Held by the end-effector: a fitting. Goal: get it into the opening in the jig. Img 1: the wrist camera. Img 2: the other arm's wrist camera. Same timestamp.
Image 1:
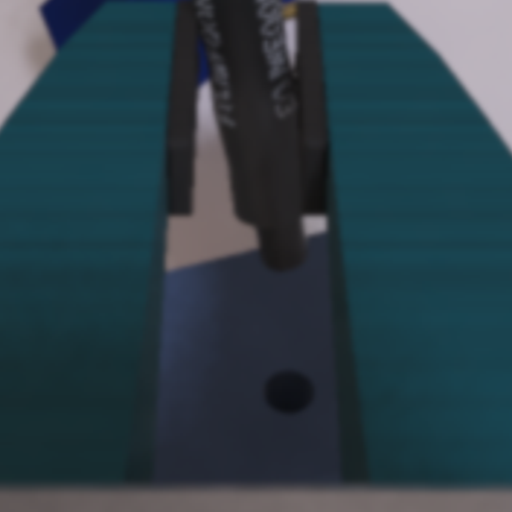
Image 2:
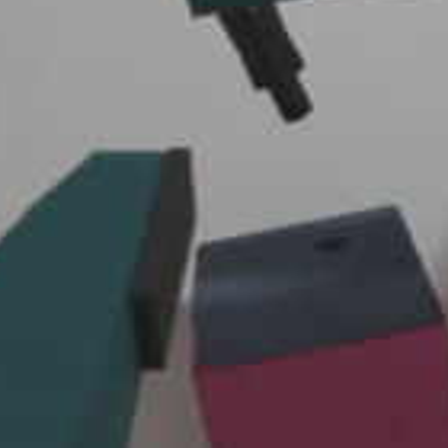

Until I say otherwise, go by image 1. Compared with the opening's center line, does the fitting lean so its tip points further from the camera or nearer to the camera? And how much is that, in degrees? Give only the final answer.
Nearer, 12 deg
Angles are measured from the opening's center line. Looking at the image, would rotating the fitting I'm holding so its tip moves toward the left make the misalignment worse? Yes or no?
No
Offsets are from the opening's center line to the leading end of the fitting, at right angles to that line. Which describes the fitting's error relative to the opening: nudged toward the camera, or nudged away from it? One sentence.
It's nudged away from the camera.
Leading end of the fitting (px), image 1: (285, 257)
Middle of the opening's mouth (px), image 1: (288, 391)
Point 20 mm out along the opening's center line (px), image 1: (291, 277)
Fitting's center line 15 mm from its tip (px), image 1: (263, 140)
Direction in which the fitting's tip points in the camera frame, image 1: [0.16, 0.90, 0.39]
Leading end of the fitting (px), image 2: (299, 115)
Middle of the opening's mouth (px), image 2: (332, 244)
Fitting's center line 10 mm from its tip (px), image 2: (271, 60)
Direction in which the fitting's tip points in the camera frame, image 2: [0.41, 0.86, 0.30]
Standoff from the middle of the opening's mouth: 22.1 mm
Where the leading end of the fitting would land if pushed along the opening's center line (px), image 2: (325, 246)
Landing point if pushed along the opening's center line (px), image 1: (283, 384)
